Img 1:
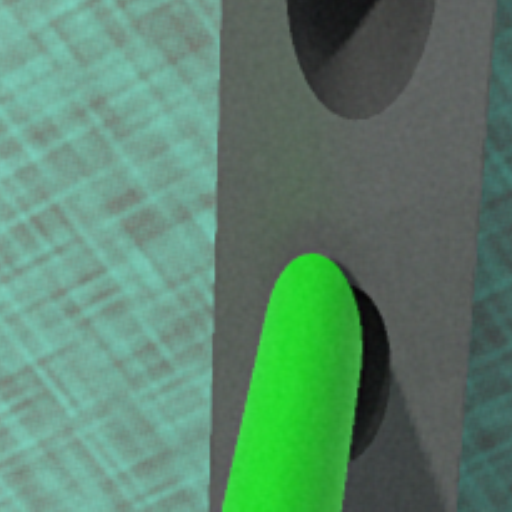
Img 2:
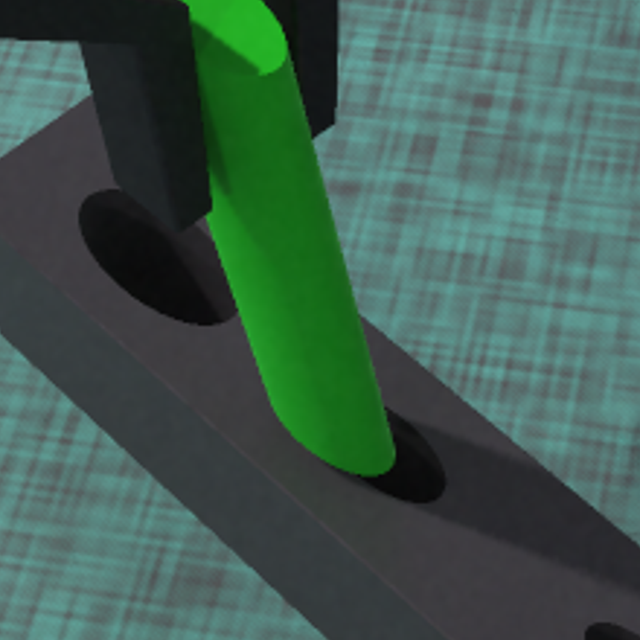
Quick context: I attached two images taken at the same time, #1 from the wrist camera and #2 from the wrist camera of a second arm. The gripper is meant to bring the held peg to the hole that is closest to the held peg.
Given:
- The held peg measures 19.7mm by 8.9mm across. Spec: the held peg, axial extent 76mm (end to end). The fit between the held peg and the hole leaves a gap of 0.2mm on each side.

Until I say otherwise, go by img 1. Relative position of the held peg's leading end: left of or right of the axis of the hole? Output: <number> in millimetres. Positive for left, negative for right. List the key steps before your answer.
Leading end at (312, 347), hole at (340, 375)
Gap along the axis ≈ 3.1 mm
Pushed straight in, it lands at (313, 326)
Its miss has a component of 28.6 px left
Scale that way ≈ 10.84 px/mm
Offset = 28.6 / 10.84 = 2.6 mm
Answer: 2.6

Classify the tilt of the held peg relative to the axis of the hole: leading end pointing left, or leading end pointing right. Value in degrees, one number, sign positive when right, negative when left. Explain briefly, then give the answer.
Leading end at (312, 347)
10 mm back along its center line: (299, 420)
If it were straight, that would be at (310, 420)
The difference has a component of 11.1 px left
At about 11.8 px/mm, that's 11.1 / 11.8 = 0.9 mm
Its back end leans asin(0.9 / 10) = 5° that way, so its leading end points right
Answer: 5

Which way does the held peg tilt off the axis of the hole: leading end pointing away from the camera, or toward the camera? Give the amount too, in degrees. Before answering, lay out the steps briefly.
If it were straight, the held peg would be seen about 37° from end-on
It's seen about 37° from end-on
Its back end leans 37 - 37 = 0°
Answer: 0 degrees

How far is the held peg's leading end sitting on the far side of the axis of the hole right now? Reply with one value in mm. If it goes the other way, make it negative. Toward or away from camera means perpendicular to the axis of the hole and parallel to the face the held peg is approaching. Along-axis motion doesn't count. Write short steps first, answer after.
Img 1: leading end at (312, 347), hole at (340, 375)
Img 2: leading end at (330, 420), hole at (380, 446)
Let g be the gap along the axis, d the offset away from img 1's camera, and s the offset to the right in img 1
s ≈ -2.6 mm
In img 1 it looks -2.4 mm out along the axis: 0.61 g + 0.79 d + 0.01 s = -2.4
In img 2 it looks 3.8 mm out along the axis: 0.54 g - 0.66 d + 0.53 s = 3.8
Solving: g = 3.0 mm, d = -5.4 mm
Answer: -5.4

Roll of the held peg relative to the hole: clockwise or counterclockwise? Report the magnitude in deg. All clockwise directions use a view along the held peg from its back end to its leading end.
Counterclockwise, 1 degree
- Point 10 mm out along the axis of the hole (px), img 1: (340, 448)
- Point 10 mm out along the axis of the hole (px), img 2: (374, 400)
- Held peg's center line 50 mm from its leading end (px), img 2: (255, 176)
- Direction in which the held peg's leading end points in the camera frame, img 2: [0.10, 0.54, 0.83]
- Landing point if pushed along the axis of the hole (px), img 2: (333, 435)
